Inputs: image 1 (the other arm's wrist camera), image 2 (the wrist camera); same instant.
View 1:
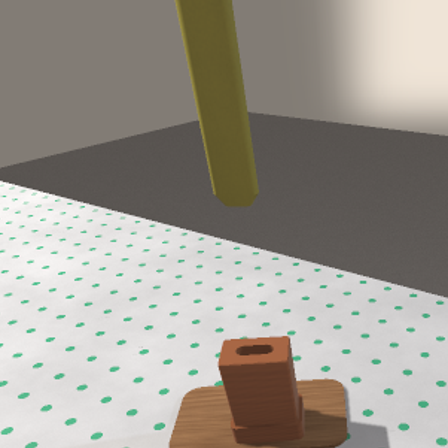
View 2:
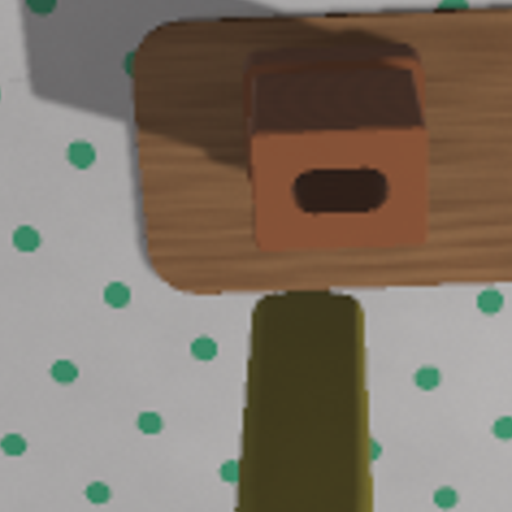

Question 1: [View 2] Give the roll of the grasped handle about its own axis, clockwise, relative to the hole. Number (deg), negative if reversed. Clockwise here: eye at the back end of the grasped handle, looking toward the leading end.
2
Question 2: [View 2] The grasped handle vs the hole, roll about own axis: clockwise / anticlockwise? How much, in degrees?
clockwise, 2°
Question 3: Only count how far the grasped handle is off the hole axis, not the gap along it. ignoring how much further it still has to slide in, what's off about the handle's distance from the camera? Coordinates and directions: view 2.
it's too close
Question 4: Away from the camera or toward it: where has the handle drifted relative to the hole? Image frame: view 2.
Toward it
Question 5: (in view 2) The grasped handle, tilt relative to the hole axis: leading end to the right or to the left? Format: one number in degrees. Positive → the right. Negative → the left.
1
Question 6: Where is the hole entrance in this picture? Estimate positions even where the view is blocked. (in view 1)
x=254, y=349
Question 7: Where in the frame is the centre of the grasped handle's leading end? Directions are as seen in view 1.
x=238, y=204
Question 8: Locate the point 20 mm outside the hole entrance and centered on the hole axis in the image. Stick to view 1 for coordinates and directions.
x=246, y=310
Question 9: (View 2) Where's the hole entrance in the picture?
x=340, y=191
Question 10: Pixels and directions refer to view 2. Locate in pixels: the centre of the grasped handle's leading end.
x=308, y=303
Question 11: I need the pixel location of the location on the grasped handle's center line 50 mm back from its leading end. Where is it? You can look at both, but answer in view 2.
x=305, y=477
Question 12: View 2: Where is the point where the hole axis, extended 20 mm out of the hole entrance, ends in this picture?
x=343, y=232
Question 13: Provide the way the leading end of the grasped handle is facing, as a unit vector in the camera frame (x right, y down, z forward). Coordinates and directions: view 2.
[0.01, -0.54, 0.84]
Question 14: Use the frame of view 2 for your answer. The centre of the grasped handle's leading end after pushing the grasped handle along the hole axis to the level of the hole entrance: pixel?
x=303, y=155
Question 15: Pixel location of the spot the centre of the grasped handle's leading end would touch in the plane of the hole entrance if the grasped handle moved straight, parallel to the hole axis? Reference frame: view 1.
x=267, y=357
